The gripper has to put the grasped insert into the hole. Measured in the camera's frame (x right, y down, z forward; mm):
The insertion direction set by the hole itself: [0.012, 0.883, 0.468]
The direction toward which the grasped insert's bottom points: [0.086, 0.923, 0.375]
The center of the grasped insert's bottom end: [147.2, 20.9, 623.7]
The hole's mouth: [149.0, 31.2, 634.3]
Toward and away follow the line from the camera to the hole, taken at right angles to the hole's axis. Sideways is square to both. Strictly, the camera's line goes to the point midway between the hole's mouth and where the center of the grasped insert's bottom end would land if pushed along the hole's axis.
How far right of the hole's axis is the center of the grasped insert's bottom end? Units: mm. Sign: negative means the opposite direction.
-0.5
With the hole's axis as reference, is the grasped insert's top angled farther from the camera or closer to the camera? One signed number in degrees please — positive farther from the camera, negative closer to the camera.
4
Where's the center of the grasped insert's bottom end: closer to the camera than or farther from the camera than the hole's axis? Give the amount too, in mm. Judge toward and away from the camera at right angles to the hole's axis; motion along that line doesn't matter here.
4.9 mm closer
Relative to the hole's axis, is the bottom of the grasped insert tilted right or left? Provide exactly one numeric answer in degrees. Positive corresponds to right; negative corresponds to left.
6
